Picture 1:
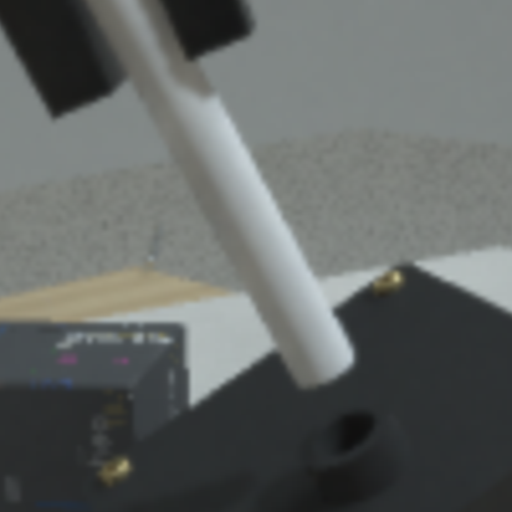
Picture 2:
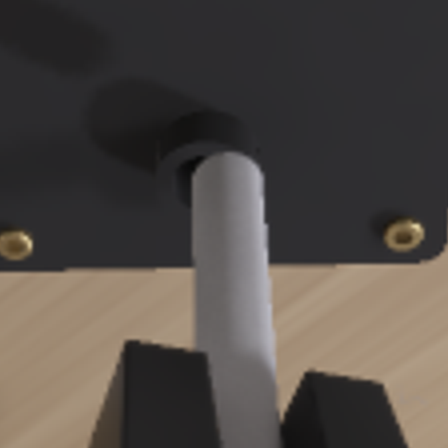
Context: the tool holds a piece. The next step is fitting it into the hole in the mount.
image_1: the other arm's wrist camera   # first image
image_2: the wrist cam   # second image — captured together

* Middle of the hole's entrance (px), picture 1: (344, 433)
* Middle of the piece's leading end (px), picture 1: (325, 369)
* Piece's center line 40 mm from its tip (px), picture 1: (163, 70)
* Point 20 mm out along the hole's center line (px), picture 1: (263, 296)
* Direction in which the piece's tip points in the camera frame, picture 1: [0.48, 0.84, 0.25]
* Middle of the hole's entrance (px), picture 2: (206, 183)
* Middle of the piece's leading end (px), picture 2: (226, 182)
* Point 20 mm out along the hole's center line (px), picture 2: (199, 303)
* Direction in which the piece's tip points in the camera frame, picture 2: [0.06, -0.70, 0.71]
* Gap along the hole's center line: 5.9 mm
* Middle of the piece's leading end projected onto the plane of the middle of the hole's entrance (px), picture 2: (228, 148)
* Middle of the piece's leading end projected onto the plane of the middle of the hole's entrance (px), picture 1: (347, 407)
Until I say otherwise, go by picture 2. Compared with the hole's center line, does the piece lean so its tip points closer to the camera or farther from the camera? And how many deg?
Farther, 5 degrees
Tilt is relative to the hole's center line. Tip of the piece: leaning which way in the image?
Left
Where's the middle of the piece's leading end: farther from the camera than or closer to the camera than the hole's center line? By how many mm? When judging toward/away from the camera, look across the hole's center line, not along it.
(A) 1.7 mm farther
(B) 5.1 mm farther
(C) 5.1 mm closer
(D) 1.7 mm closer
C
